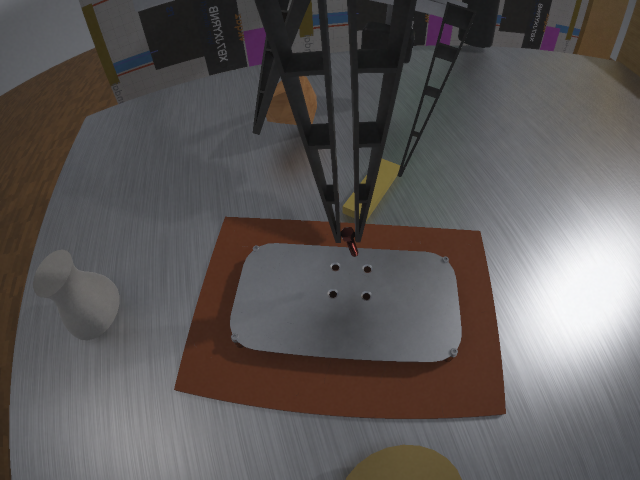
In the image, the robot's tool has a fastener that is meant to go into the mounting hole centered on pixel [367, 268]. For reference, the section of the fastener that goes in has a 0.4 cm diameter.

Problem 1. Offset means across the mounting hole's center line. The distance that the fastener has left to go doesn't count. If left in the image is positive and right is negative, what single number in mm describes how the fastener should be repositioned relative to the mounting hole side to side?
-7.7 mm

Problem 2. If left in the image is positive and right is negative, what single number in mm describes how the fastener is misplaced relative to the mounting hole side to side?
+7.7 mm

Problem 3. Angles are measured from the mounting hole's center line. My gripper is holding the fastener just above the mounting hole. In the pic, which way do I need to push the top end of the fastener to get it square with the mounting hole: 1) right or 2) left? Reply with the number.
1

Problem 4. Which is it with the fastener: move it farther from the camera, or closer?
Move it farther from the camera, 7.3 mm.

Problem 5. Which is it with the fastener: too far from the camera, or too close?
Too close to the camera, 7.3 mm.

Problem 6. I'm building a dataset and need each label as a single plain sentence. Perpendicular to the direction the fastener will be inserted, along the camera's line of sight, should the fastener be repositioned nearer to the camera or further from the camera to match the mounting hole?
It should be repositioned further from the camera.
